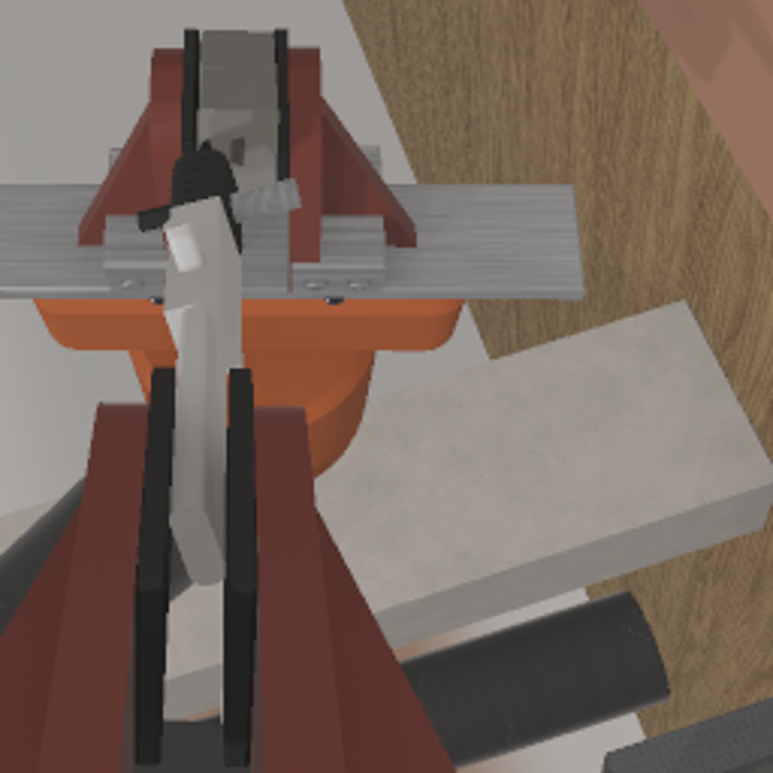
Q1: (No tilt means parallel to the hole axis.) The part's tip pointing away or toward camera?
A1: away
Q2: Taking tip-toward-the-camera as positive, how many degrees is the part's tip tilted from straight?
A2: -5.1 degrees
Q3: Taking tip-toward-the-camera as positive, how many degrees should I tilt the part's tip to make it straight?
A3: 5.1 degrees
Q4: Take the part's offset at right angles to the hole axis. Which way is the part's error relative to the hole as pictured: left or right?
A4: Left
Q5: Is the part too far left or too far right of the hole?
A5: left
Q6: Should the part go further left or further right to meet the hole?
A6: right
